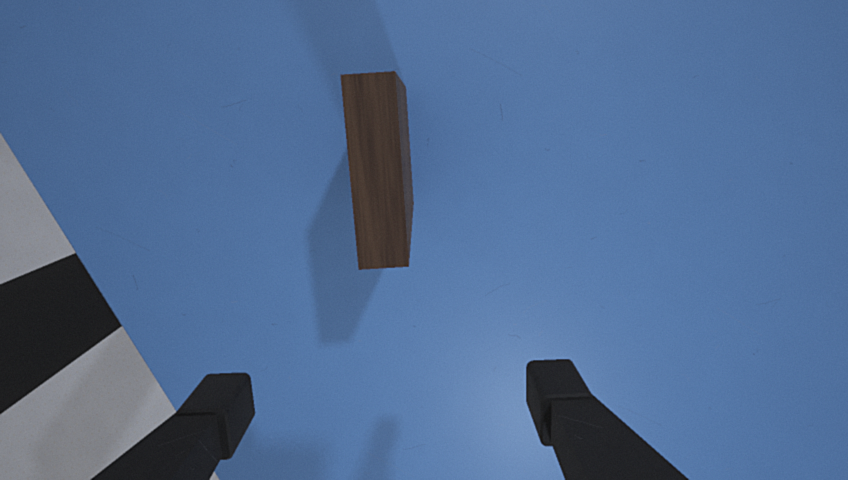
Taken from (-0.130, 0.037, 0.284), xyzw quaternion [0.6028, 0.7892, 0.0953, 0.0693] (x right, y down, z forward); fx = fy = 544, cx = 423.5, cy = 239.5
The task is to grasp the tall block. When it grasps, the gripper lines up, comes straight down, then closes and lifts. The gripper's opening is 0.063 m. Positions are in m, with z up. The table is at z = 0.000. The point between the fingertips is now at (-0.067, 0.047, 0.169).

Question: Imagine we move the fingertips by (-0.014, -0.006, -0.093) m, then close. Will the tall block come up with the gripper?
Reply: Yes.

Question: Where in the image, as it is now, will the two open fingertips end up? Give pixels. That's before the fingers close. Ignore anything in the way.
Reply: (315, 237) and (477, 230)

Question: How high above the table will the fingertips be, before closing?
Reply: 0.077 m
